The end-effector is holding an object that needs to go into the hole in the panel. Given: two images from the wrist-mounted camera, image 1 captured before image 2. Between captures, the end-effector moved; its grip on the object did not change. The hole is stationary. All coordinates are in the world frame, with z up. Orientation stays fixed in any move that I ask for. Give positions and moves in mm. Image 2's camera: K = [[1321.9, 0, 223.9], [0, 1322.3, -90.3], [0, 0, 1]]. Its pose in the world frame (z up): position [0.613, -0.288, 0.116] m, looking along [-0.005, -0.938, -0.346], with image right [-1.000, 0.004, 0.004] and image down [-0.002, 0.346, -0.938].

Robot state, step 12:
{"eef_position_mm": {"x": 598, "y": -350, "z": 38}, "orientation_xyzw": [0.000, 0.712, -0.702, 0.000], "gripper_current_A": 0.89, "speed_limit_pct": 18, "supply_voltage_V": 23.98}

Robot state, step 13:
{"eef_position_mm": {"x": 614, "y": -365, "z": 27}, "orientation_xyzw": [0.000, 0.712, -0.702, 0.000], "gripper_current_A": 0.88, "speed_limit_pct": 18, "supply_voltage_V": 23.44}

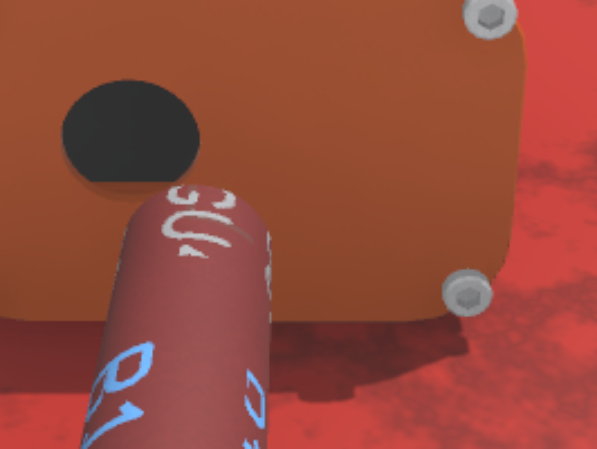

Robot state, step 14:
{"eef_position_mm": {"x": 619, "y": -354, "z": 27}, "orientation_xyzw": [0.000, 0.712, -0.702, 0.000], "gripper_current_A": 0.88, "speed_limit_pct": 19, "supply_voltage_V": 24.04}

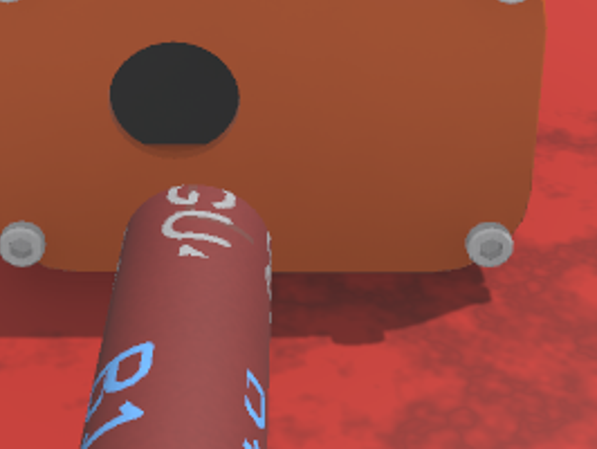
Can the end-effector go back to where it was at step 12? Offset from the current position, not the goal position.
{"x": -21, "y": 4, "z": 11}
